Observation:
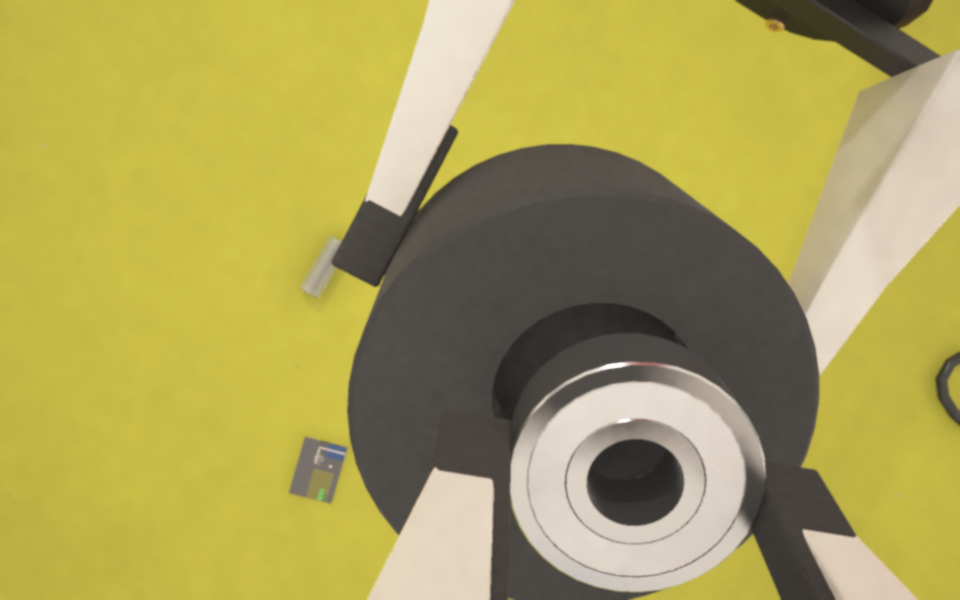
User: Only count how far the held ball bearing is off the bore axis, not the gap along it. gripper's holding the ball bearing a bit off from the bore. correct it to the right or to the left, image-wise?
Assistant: to the left
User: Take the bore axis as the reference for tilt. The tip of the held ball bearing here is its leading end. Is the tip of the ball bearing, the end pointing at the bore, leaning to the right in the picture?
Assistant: Yes
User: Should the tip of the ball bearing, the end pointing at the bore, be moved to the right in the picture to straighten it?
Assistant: No
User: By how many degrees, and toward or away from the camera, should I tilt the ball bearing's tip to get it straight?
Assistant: 6.3 degrees, toward the camera.
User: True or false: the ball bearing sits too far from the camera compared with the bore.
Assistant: True
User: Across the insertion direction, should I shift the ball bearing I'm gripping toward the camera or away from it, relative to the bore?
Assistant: I should shift it toward the camera.
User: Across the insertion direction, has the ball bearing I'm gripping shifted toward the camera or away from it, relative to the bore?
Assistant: It has shifted away from the camera.
